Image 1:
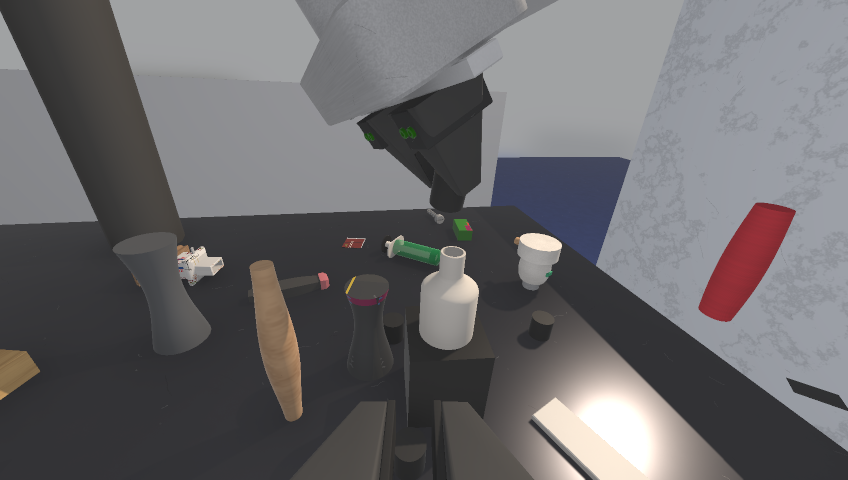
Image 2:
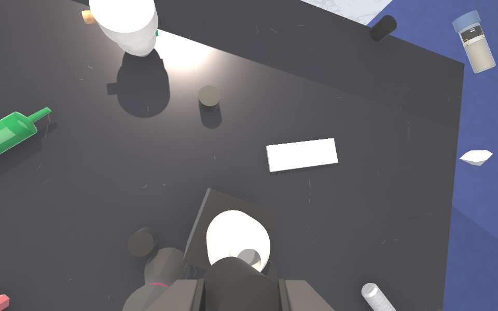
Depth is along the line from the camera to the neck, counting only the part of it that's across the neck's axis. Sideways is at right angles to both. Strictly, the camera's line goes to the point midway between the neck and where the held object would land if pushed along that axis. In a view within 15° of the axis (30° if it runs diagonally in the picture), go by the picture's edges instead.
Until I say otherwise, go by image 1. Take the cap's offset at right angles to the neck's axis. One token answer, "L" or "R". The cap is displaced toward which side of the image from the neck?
L
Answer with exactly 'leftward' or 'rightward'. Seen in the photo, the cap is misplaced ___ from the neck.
leftward
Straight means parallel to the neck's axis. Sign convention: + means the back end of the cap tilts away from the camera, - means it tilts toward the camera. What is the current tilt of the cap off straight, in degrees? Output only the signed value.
-11
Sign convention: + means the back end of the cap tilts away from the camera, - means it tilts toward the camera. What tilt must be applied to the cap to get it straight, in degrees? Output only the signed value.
+11
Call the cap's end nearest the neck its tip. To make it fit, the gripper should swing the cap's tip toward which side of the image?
Right
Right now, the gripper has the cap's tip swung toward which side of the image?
Left
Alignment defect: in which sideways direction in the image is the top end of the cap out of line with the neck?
Right
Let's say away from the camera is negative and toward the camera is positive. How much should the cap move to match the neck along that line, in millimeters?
+10.5 mm
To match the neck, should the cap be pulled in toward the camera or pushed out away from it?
Pulled in
